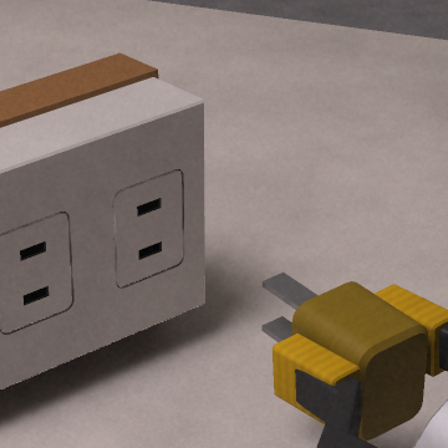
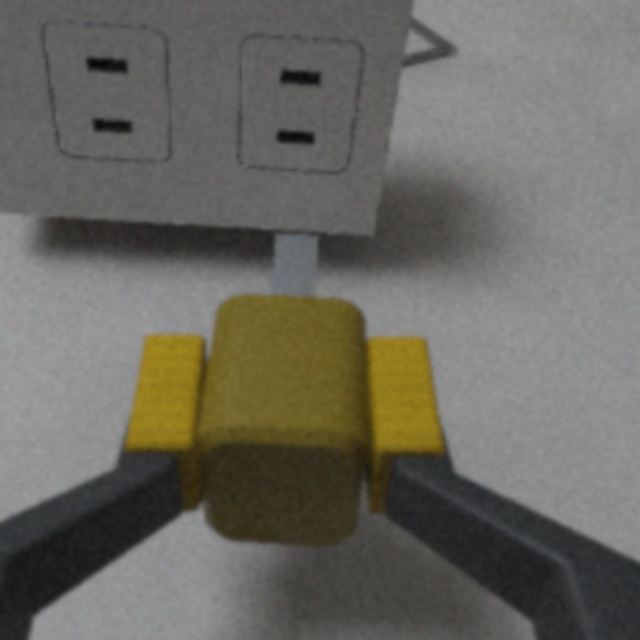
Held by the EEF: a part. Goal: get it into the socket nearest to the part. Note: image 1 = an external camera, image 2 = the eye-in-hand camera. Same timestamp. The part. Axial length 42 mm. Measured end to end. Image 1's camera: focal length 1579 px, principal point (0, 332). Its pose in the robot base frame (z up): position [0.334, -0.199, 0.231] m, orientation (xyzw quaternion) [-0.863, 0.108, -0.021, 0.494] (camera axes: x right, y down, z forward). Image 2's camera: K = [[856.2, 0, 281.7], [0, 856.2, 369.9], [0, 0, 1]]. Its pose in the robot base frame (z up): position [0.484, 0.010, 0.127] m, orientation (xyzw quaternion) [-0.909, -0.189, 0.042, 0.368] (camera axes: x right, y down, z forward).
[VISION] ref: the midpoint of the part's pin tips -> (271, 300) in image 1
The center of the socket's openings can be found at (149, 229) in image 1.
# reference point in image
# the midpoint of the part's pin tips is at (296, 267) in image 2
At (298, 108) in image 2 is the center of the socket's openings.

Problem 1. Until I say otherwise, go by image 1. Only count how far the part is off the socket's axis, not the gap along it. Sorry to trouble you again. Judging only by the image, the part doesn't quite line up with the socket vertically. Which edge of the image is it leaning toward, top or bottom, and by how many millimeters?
Bottom, 1 mm
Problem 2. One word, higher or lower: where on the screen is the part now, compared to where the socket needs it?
lower
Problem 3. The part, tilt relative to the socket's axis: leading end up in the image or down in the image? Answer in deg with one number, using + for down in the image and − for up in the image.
-4.4
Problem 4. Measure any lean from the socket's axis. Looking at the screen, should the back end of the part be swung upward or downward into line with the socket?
upward
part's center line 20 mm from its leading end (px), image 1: (327, 340)
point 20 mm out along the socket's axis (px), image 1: (199, 256)
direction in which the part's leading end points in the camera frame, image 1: [-0.52, -0.46, 0.72]
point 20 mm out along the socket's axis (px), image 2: (298, 166)
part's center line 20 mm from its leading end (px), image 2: (289, 364)
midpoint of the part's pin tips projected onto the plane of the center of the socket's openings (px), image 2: (296, 112)
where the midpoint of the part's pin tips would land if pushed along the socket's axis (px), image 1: (148, 232)
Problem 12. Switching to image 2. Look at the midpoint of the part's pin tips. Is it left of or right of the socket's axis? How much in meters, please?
0.000 m
